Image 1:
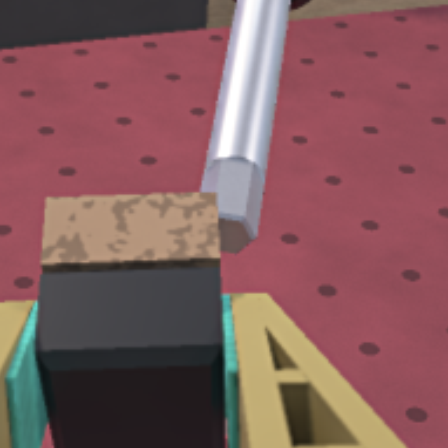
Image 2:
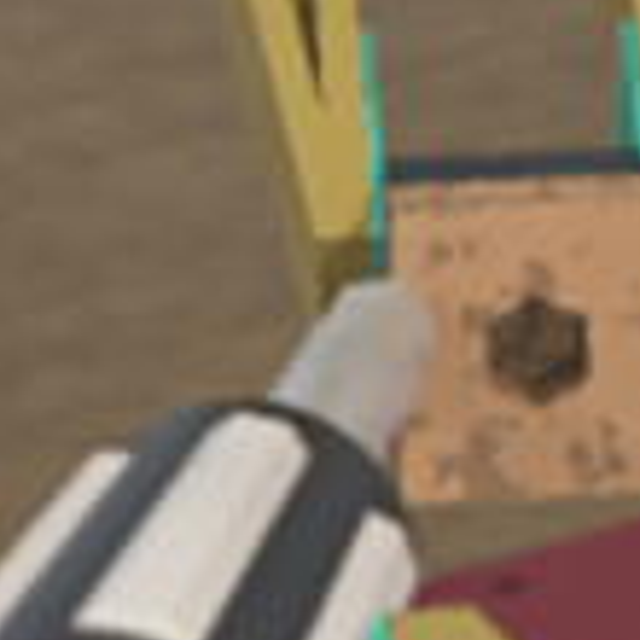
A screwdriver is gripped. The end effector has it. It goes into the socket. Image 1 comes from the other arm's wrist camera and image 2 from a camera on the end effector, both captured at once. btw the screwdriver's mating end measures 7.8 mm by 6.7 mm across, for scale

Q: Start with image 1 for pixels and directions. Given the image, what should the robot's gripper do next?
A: Tilt the screwdriver's tail end 9° to the left, pivoting on its tip. Twist it 22° anticlockwise, as seen from its tail end. Move the screwdriver 10.6 mm to the left and 2.6 mm away from the viewer. Then slide it straight in.
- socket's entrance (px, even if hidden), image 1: x=137, y=256
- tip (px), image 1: x=224, y=235
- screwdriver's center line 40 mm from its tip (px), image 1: x=258, y=32
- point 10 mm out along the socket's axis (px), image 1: x=137, y=198
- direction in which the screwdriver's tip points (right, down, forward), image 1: [-0.12, 0.76, -0.64]
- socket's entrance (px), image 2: x=537, y=352
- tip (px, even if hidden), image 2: x=382, y=328
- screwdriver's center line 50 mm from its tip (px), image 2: x=268, y=527
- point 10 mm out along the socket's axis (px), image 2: x=550, y=385
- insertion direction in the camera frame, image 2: [-0.03, -0.33, 0.94]
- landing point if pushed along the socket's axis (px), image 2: x=382, y=326
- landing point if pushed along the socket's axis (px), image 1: x=224, y=239
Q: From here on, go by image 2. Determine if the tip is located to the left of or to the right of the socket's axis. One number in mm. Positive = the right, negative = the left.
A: -10.8
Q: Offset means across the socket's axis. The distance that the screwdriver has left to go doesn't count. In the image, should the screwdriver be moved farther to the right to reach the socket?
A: Yes
